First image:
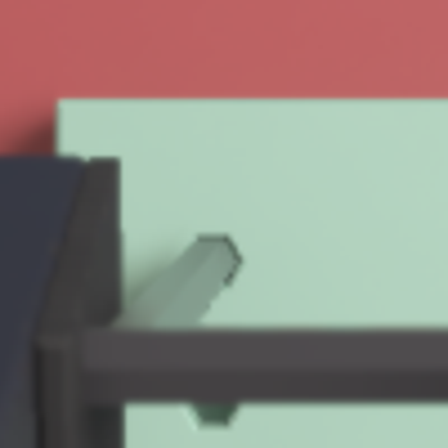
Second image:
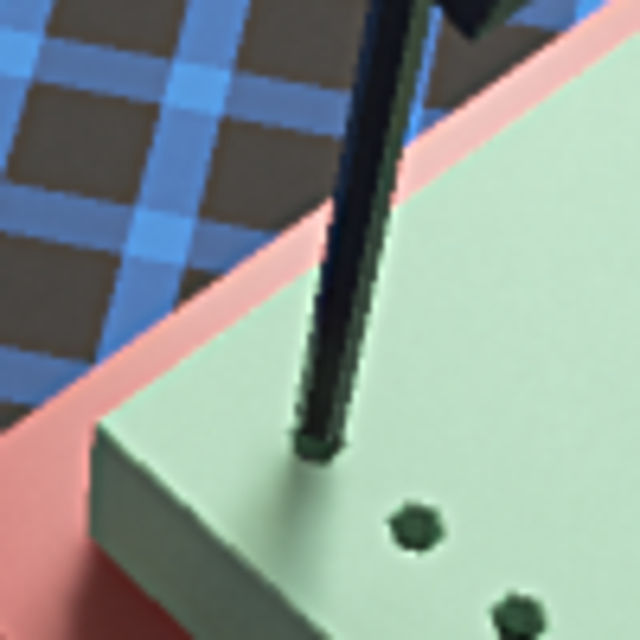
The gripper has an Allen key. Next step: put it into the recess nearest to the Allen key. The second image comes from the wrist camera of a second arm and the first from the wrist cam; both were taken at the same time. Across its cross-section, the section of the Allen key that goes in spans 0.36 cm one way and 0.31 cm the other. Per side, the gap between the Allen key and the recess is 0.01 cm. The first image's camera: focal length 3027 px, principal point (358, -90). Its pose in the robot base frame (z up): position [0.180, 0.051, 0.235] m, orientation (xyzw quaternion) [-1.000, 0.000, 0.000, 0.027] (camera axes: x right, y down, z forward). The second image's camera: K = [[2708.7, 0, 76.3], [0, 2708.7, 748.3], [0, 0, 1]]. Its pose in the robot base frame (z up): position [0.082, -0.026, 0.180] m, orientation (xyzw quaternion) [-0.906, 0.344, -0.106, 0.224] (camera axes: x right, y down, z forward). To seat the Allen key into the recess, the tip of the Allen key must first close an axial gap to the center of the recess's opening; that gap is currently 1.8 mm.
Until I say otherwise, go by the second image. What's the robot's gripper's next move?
It's lined up and straight, so slide it straight in.
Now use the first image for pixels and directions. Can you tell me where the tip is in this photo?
(210, 261)
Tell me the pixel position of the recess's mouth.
(211, 262)
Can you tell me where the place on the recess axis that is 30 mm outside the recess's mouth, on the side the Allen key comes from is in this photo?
(186, 294)
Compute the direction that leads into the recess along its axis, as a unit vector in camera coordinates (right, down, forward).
[0.00, 0.05, 1.00]
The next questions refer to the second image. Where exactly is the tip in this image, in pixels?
(319, 422)
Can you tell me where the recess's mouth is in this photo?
(317, 439)
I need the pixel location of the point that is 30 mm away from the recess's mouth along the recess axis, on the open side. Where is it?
(377, 139)
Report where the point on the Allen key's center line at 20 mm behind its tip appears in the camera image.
(357, 228)
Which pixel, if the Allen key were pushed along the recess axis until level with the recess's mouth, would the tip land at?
(316, 438)
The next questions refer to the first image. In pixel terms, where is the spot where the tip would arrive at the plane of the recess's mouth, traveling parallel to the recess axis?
(211, 260)
